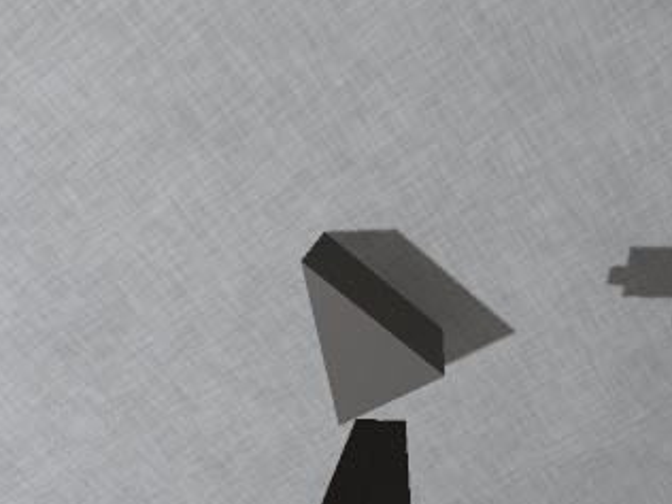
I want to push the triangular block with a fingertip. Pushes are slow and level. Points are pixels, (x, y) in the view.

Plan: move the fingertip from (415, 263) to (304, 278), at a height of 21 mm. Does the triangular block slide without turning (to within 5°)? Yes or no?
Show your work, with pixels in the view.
In the view, it goes mostly left.
The center of mass is at (369, 333).
The push's line passes above the center of mass.
Pushing left, above the center of mass, turns it counterclockwise.
Answer: No
